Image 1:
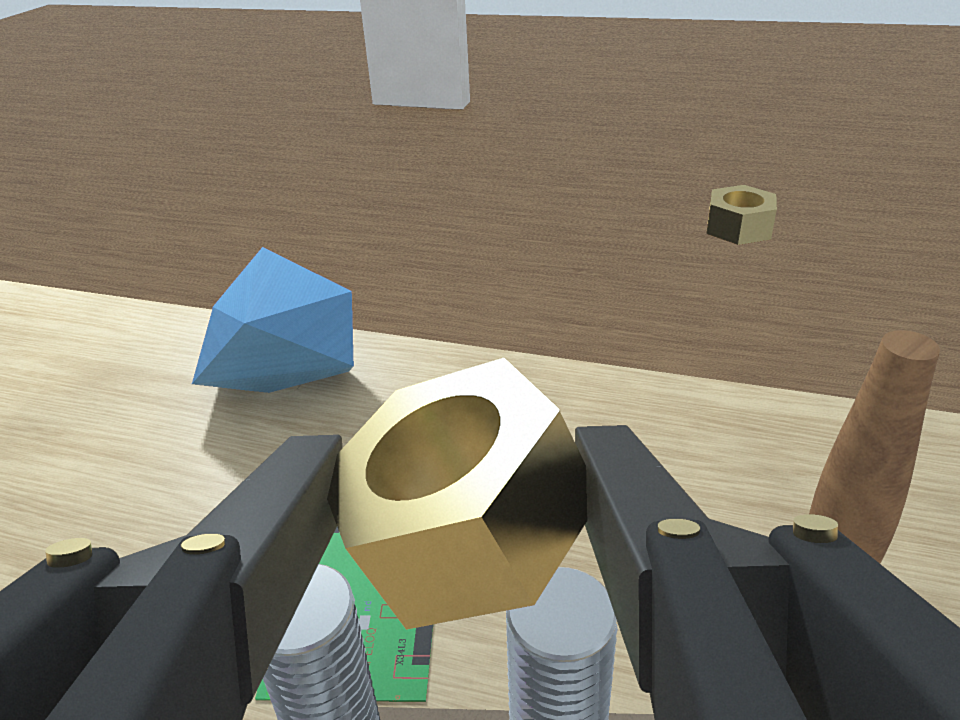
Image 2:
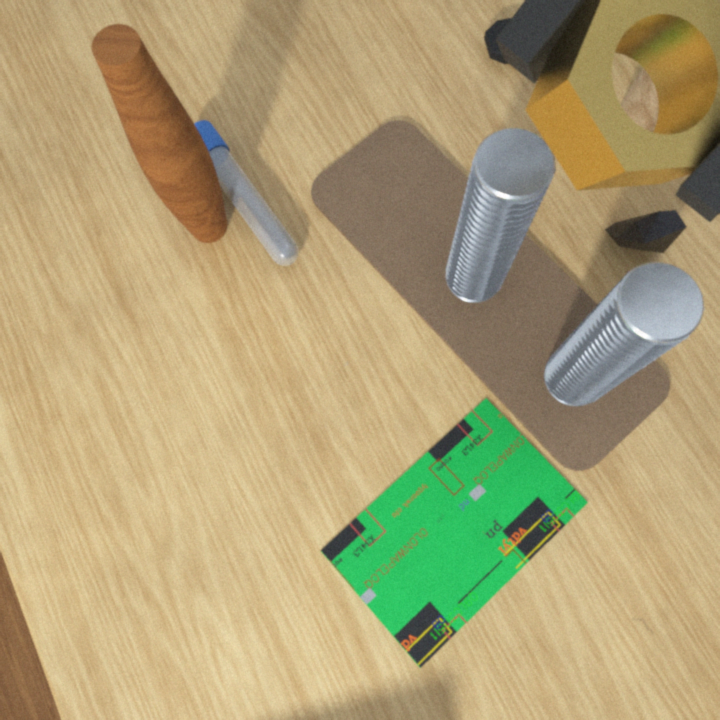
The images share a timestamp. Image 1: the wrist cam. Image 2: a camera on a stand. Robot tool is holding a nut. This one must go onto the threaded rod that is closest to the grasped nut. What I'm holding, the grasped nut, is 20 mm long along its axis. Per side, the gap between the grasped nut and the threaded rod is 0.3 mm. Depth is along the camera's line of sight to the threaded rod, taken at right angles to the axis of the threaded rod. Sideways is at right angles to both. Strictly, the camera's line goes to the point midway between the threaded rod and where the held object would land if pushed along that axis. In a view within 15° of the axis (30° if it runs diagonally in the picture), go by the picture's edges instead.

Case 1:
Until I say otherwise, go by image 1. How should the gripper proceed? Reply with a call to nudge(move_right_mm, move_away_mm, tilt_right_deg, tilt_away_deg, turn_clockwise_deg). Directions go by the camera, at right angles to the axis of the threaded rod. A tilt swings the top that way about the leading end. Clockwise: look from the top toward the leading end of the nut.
nudge(14.9, 8.0, 21, -2, 0)
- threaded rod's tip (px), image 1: (561, 609)
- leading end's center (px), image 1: (482, 526)
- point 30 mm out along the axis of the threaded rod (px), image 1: (564, 509)
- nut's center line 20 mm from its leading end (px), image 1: (433, 445)
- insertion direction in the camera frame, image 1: [0.04, 0.81, 0.58]
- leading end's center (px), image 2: (611, 105)
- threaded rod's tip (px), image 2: (515, 161)
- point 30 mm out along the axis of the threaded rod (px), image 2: (538, 96)
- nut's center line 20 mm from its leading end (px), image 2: (664, 75)
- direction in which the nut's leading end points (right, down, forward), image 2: [-0.20, -0.04, 0.98]
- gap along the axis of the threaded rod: 34.1 mm
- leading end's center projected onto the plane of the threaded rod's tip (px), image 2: (572, 179)
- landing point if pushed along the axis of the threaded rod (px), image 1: (489, 642)
